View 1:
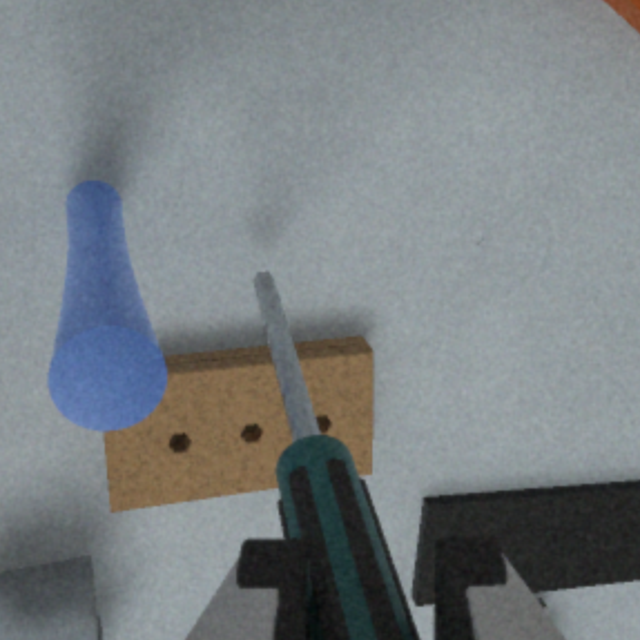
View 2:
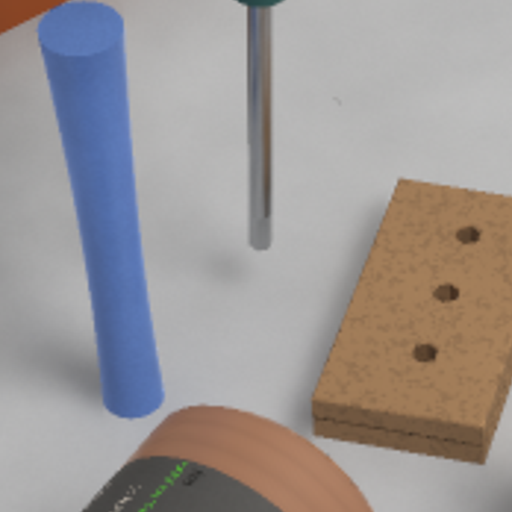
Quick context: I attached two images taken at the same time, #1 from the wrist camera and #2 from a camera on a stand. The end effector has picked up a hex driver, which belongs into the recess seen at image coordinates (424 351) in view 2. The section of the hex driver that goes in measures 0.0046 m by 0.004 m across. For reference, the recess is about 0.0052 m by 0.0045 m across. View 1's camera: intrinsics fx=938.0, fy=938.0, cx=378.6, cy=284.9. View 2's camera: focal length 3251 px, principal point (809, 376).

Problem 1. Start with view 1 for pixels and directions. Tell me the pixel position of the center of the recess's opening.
(179, 443)

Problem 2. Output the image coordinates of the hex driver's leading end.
(263, 279)

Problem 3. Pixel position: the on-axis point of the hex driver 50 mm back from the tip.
(295, 396)

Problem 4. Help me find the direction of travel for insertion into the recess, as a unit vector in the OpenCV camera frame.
[-0.29, -0.31, 0.90]

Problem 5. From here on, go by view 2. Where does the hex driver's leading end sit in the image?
(260, 243)

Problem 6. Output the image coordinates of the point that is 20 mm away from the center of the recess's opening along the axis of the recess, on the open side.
(420, 276)

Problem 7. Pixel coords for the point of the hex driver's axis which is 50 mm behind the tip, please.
(259, 66)

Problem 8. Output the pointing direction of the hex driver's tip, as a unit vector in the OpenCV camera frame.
[-0.13, 0.62, 0.78]

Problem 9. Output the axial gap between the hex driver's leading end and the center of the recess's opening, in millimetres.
1.3 mm

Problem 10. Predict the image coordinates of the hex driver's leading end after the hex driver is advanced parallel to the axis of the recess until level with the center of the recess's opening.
(261, 248)

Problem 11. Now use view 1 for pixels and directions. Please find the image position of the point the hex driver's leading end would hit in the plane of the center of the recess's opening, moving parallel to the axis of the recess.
(262, 277)

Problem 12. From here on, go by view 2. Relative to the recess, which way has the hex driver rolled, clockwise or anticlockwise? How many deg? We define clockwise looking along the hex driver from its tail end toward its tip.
Hard to tell from this view: somewhere between 11° clockwise and 18° anticlockwise. I'd look again from closer, or from another side.

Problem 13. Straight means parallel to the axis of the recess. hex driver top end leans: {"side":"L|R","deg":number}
{"side":"R","deg":4}

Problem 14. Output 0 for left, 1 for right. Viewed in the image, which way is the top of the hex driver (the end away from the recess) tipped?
1

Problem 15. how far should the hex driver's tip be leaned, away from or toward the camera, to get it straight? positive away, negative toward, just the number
-6°

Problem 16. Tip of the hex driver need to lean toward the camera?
Yes

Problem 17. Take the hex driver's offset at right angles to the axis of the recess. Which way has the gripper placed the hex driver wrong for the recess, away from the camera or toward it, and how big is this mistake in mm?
Away from the camera, 31.1 mm.

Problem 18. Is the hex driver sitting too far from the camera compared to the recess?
Yes
